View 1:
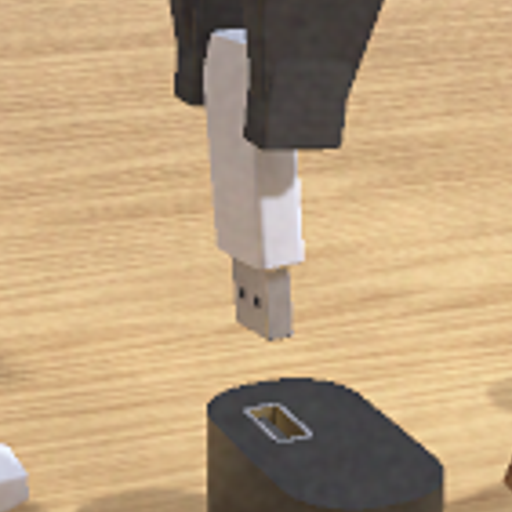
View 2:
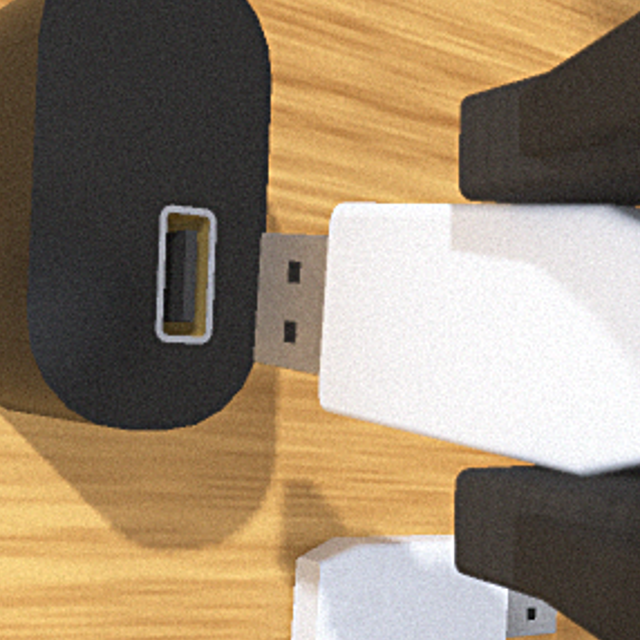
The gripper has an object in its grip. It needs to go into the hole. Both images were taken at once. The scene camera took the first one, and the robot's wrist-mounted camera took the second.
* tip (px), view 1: (264, 329)
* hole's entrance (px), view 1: (278, 422)
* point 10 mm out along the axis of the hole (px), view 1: (278, 365)
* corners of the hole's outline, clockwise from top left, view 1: (247, 410), (276, 405), (309, 435), (280, 440)
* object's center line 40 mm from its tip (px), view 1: (246, 74)
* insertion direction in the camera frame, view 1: [-0.01, 0.86, 0.51]
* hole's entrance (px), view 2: (186, 274)
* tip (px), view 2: (276, 298)
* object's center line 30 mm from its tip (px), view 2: (514, 328)
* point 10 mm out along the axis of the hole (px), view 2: (236, 270)
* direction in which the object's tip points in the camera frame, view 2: [-0.56, -0.09, 0.82]
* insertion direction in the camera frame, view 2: [-0.54, 0.00, 0.84]
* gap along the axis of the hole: 0.015 m
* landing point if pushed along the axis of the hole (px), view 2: (195, 301)
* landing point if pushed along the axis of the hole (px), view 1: (264, 417)
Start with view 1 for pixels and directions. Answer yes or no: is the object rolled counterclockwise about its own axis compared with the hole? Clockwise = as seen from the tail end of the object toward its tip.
yes
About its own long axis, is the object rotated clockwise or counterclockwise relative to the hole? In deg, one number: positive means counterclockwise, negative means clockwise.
2
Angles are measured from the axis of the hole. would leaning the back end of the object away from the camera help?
no
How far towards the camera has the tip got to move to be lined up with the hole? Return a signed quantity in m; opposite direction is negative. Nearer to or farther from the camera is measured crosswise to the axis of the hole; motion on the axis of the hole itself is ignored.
0.002
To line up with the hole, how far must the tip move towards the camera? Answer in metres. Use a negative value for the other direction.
0.002
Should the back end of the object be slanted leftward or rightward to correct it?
It should be slanted rightward.
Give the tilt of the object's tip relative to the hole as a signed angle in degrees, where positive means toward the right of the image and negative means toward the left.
+4°
